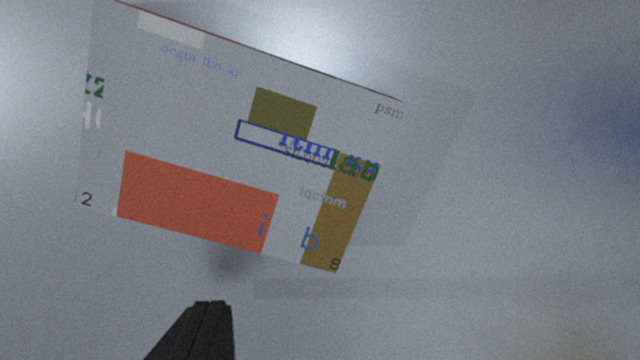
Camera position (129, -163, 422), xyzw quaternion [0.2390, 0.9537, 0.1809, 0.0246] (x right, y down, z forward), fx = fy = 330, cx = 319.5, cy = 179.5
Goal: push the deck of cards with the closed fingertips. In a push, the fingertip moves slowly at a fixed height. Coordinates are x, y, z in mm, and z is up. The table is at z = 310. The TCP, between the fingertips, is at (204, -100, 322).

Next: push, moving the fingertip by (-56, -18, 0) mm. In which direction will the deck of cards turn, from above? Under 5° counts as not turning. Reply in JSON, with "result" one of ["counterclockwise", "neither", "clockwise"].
{"result": "counterclockwise"}

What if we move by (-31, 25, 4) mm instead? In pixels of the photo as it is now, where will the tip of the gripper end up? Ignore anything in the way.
(314, 331)

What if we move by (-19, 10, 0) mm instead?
(269, 307)
